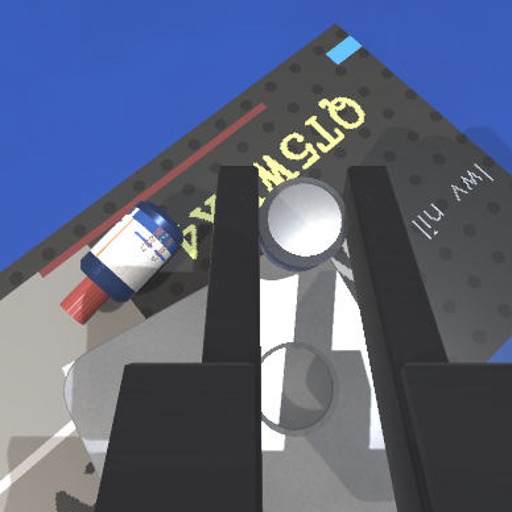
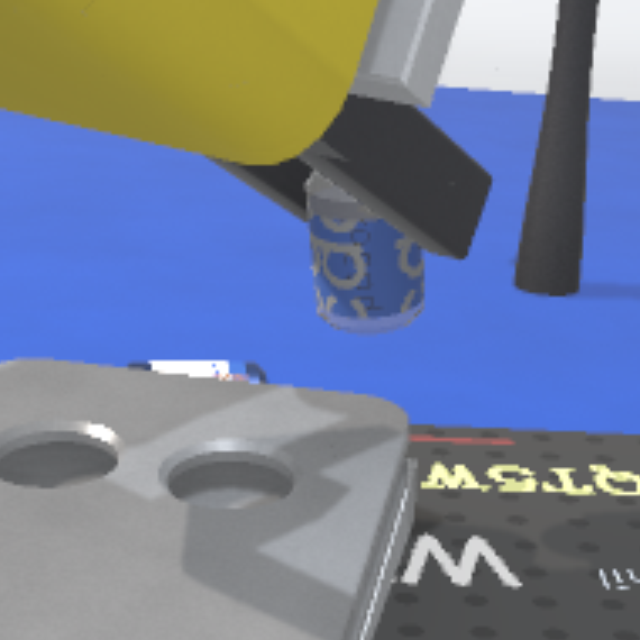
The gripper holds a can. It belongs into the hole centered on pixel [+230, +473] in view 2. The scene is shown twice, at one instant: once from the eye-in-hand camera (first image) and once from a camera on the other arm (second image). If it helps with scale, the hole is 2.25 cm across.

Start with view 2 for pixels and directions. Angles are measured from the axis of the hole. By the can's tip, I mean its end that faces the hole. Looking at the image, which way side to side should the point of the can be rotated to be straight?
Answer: Left
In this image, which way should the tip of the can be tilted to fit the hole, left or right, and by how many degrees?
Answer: Left, 5 degrees
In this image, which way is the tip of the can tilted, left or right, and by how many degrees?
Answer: Right, 5 degrees
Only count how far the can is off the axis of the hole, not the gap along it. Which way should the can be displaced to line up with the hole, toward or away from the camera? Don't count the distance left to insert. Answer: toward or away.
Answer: toward
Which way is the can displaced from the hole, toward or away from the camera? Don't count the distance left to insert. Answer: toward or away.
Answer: away
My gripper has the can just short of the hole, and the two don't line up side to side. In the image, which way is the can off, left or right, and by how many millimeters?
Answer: Right, 26 mm
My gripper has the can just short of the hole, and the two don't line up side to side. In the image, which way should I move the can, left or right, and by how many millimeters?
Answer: Left, 26 mm
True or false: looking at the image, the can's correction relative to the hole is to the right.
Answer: False
